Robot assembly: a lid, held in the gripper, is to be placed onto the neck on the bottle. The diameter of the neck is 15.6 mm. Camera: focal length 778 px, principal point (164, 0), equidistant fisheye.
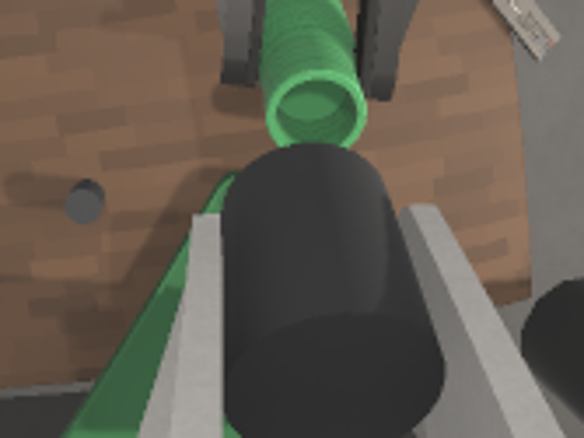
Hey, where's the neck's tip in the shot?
(316, 116)
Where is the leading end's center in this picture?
(305, 214)
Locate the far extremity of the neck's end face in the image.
(323, 159)
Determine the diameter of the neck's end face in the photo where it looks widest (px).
101
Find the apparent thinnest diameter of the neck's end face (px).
88
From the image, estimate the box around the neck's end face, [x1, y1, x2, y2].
[266, 70, 366, 160]
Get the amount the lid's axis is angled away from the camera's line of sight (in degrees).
36
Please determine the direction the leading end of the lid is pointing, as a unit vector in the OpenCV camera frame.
[0.06, -0.33, 0.94]
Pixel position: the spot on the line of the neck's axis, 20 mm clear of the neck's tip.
(331, 188)
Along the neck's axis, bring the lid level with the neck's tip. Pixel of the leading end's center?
(289, 109)
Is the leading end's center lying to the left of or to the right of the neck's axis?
left
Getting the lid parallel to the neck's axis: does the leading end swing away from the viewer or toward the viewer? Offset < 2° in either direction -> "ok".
ok
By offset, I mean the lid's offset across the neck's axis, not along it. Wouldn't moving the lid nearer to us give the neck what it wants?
No
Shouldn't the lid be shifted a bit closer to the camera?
No
